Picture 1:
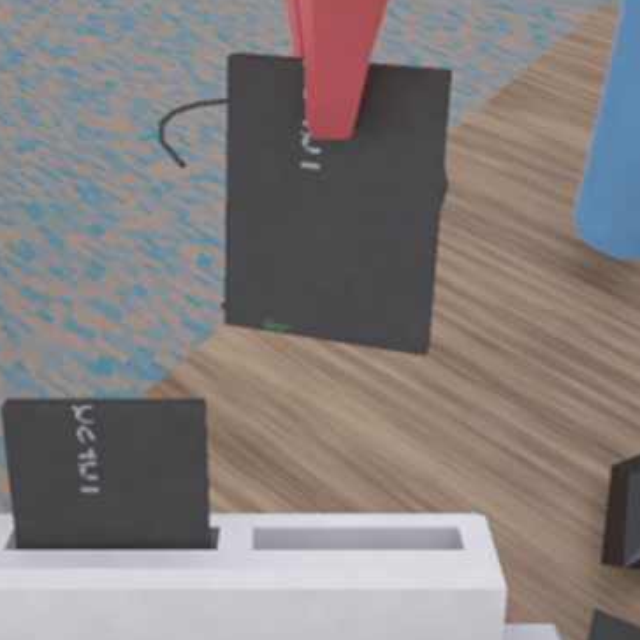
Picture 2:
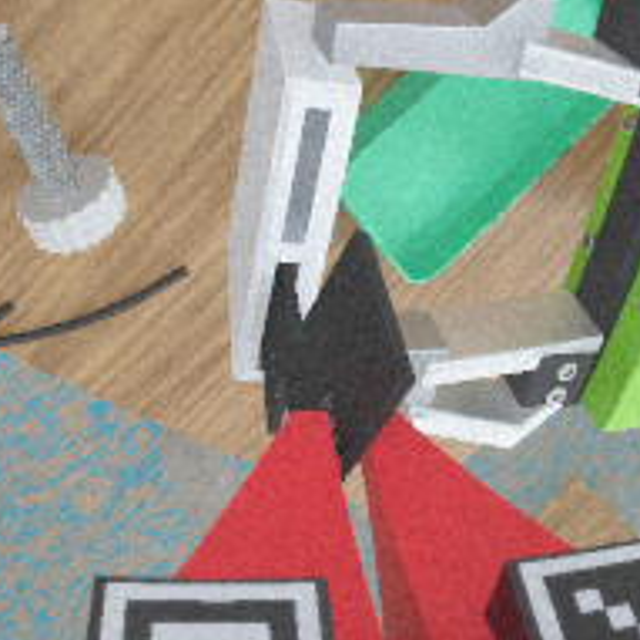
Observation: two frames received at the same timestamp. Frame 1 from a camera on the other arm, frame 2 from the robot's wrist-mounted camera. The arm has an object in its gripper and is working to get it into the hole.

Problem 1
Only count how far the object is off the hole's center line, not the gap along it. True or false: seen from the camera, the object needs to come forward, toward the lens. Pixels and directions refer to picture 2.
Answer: True
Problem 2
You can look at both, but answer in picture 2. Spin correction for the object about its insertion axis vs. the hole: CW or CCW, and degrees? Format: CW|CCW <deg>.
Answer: CCW 16
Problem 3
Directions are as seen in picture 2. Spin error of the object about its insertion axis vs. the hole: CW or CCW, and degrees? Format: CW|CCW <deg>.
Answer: CW 16
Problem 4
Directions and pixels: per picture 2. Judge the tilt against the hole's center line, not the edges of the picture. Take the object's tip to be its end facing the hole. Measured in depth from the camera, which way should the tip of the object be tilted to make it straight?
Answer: Toward the camera
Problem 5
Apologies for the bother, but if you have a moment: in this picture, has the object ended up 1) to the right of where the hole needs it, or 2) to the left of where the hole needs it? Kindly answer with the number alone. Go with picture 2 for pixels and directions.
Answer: 2
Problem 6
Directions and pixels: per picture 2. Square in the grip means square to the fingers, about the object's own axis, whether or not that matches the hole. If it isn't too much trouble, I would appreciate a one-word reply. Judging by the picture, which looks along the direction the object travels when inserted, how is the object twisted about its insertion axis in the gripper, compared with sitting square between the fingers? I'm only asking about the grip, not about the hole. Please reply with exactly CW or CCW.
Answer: CW
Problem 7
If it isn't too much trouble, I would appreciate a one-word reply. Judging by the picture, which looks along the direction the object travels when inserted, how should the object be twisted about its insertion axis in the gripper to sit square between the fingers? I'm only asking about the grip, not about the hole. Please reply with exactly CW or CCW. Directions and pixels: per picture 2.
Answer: CCW
